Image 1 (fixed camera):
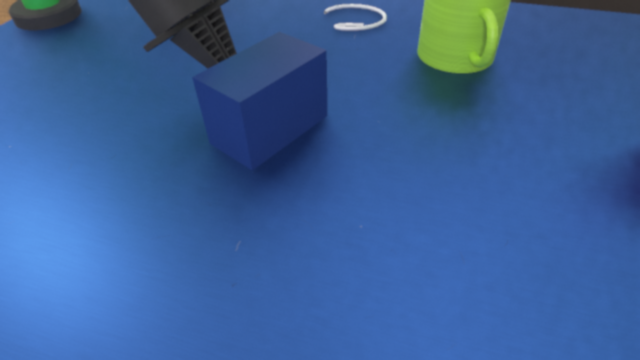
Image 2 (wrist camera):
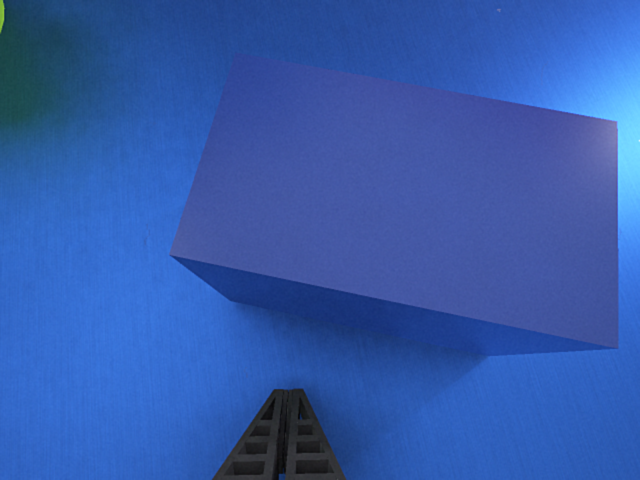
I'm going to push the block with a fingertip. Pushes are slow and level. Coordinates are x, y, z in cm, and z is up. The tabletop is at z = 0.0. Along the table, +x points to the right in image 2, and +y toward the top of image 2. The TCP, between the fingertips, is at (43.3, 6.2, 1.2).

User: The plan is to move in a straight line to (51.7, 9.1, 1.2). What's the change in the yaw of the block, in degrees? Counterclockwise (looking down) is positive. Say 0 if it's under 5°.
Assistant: 14
